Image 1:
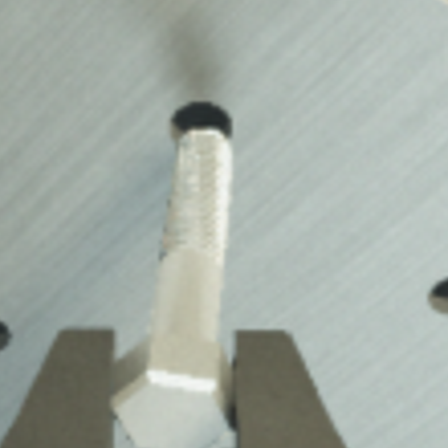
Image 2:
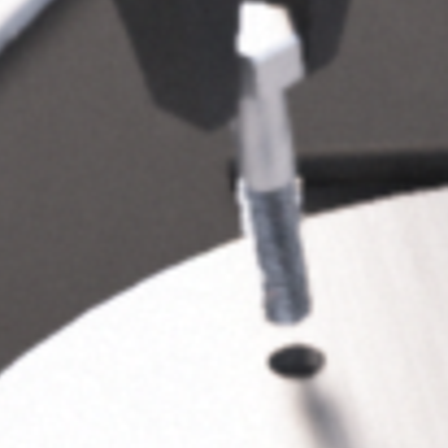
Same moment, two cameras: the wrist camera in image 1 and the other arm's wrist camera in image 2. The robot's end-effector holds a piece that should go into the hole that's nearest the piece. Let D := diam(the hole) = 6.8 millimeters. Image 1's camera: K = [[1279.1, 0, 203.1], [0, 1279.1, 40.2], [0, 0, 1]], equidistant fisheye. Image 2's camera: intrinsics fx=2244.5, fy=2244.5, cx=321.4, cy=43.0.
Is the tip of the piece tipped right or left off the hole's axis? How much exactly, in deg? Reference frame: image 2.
right, 4°
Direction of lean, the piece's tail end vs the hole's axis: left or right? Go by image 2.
left
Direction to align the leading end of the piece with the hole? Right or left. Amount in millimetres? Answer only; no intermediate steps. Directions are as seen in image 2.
right, 0.7 mm
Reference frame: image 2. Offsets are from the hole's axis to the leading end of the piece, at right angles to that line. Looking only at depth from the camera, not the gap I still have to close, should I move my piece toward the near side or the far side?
Toward the near side.
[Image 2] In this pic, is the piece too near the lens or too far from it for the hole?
Too far
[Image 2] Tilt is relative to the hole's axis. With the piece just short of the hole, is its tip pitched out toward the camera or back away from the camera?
Back away from the camera
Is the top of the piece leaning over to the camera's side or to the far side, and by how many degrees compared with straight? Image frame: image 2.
To the camera's side, 3 degrees.
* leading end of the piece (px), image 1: [204, 151]
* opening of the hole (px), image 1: [200, 127]
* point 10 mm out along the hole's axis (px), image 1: [201, 188]
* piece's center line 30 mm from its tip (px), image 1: [178, 367]
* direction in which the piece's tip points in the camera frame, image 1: [0.07, -0.53, 0.85]
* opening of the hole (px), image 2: [295, 361]
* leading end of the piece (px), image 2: [286, 312]
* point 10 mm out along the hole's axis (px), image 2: [291, 285]
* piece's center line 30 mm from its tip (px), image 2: [253, 78]
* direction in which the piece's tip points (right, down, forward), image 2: [0.10, 0.84, 0.53]
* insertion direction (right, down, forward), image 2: [0.04, 0.87, 0.49]
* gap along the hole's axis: 5.7 mm
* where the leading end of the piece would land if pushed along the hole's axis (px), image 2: [289, 355]
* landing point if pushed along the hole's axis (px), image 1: [203, 118]
